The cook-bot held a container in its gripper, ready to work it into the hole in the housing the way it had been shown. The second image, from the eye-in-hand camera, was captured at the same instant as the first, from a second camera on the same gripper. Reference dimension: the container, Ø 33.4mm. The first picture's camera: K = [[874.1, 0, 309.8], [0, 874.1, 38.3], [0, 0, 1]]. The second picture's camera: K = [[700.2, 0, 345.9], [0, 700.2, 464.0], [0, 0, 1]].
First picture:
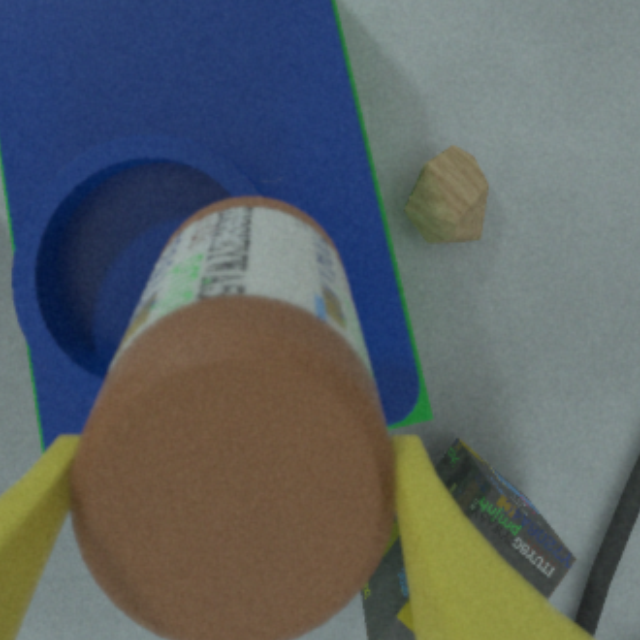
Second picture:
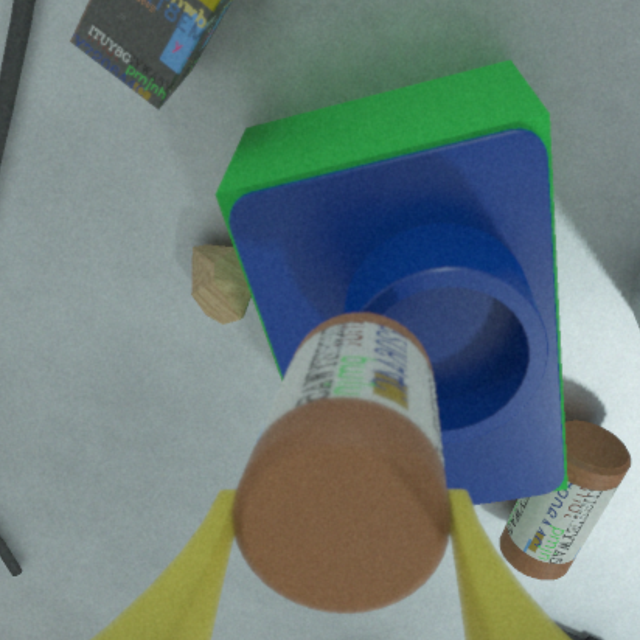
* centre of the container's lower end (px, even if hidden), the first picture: (250, 288)
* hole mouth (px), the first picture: (146, 269)
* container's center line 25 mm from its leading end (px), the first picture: (246, 342)
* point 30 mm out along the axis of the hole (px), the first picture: (110, 279)
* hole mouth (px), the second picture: (443, 364)
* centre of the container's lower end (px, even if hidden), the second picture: (361, 380)
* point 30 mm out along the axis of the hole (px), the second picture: (455, 440)
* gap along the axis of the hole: 10.9 mm
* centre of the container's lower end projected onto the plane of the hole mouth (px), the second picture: (361, 355)
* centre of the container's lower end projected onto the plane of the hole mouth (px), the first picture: (254, 283)

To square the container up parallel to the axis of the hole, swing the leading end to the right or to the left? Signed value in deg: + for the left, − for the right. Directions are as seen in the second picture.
1

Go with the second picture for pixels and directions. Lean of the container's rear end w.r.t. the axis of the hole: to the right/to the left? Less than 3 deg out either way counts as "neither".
neither

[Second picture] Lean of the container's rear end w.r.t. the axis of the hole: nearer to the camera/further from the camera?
nearer

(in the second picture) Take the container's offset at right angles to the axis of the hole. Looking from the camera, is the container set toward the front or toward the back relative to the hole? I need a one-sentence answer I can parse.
It is set toward the front.

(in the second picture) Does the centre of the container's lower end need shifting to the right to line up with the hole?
yes

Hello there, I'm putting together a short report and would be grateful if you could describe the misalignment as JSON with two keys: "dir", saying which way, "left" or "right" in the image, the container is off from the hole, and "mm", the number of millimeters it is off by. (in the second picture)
{"dir": "left", "mm": 20.1}

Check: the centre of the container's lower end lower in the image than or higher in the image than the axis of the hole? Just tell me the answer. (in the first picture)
lower

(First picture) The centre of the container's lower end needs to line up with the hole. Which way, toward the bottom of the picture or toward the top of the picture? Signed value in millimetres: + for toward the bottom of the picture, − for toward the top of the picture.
-2.7
